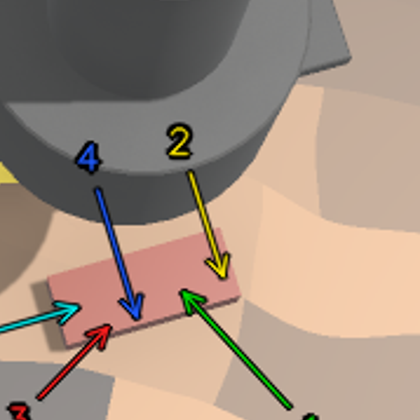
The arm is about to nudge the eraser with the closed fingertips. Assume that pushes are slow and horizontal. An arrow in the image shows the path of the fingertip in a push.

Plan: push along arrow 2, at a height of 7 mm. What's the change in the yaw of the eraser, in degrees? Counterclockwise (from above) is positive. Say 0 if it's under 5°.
-27
